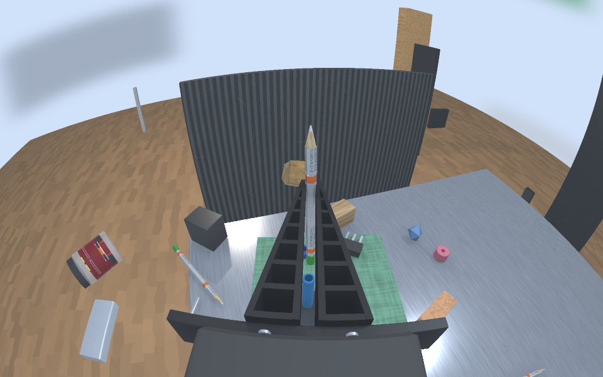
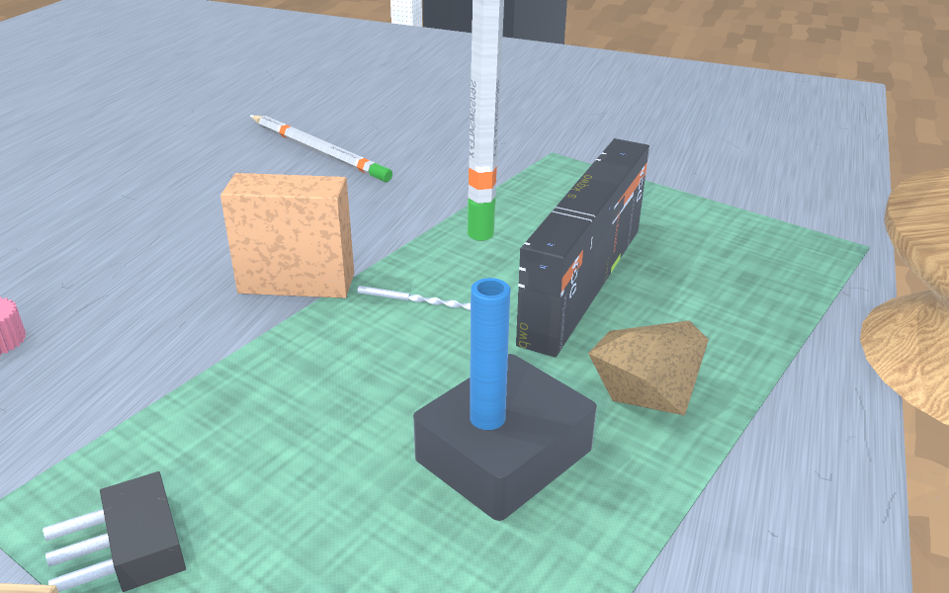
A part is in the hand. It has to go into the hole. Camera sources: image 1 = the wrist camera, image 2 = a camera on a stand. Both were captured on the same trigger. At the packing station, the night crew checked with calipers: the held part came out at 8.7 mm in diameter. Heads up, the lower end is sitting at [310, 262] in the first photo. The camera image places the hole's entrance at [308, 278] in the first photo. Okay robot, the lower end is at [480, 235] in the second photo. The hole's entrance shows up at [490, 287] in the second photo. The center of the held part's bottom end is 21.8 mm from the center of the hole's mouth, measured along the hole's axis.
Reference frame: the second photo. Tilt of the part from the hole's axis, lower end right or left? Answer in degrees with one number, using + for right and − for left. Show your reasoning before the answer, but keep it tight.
Lower end at [480, 235]
50 mm back along its center line: [485, 86]
If it were straight, that would be at [482, 84]
The difference has a component of 2.8 px right
At about 3.48 px/mm, that's 2.8 / 3.48 = 0.8 mm
Its top leans asin(0.8 / 50) = 1° that way, so its lower end points left
Final answer: -1
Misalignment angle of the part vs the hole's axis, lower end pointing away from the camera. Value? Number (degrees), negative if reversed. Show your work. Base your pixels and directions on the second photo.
Lower end at [480, 235]
50 mm back along its center line: [485, 86]
If it were straight, that would be at [482, 84]
The difference has a component of 2.1 px towards the camera
At about 1.23 px/mm, that's 2.1 / 1.23 = 1.7 mm
Its top leans asin(1.7 / 50) = 2° that way, so its lower end points away from the camera
Final answer: 2
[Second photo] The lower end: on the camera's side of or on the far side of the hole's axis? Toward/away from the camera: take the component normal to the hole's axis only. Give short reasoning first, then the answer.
The second photo: lower end at [480, 235], hole at [490, 287]
The first photo: lower end at [310, 262], hole at [308, 278]
Let g be the gap along the axis, d the offset away from the second photo's camera, and s the offset to the right in the second photo
s ≈ -3.6 mm
In the second photo it looks 16.7 mm out along the axis: 0.84 g + 0.55 d = 16.7
In the first photo it looks 15.9 mm out along the axis: 0.56 g - 0.63 d - 0.54 s = 15.9
Solving: g = 21.7 mm, d = -2.8 mm
Final answer: camera's side
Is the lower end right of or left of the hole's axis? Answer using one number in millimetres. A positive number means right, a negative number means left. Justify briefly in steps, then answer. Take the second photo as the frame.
Lower end at [480, 235], hole at [490, 287]
Gap along the axis ≈ 21.8 mm
Pushed straight in, it lands at [479, 292]
Its miss has a component of 10.8 px left
Scale that way ≈ 2.98 px/mm
Offset = 10.8 / 2.98 = 3.6 mm
Final answer: -3.6
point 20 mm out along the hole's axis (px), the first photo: [309, 267]
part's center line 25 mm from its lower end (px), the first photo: [310, 246]
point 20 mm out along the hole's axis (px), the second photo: [491, 236]
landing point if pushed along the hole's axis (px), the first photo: [309, 274]
